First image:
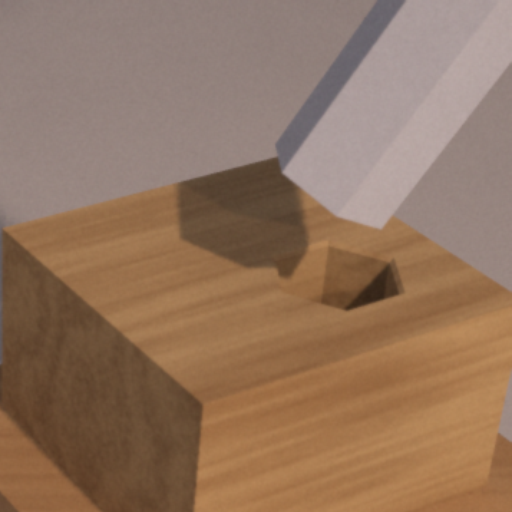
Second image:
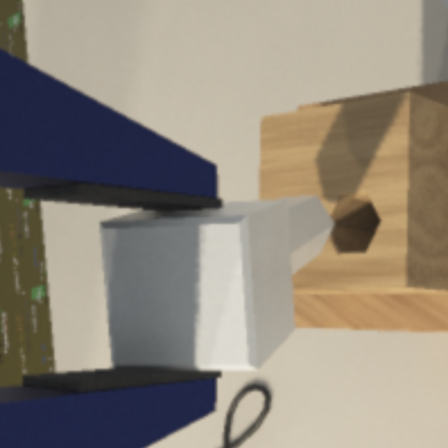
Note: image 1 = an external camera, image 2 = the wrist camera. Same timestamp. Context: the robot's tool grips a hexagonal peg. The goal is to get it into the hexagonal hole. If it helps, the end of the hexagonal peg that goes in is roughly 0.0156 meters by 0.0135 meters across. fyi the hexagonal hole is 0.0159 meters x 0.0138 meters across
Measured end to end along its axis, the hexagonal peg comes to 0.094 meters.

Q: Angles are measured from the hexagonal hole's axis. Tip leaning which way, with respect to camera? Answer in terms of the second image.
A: Away from the camera.
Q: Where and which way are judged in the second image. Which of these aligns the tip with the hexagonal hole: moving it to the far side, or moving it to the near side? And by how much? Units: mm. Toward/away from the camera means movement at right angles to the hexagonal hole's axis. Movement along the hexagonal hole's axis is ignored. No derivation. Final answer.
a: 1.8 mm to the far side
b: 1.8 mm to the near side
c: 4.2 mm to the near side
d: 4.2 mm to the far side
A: c
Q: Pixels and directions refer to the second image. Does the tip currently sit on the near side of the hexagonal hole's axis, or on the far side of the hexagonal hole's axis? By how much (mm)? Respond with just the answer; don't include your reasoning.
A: 4.2 mm to the far side
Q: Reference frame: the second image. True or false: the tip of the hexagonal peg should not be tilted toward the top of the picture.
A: True
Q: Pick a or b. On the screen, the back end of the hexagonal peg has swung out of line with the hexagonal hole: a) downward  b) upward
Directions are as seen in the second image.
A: a
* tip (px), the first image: [327, 186]
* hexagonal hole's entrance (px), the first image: [337, 274]
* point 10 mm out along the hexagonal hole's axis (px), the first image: [347, 198]
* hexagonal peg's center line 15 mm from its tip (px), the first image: [409, 75]
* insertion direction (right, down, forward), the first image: [0.00, 0.79, 0.61]
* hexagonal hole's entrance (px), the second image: [352, 222]
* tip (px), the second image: [301, 225]
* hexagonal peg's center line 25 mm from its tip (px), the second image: [279, 238]
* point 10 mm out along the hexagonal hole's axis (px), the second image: [327, 218]
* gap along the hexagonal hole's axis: 13.4 mm
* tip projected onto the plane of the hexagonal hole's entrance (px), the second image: [336, 230]
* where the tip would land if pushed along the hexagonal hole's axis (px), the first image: [314, 290]
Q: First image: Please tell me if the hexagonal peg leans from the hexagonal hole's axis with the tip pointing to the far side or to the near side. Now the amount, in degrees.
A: 8° to the near side
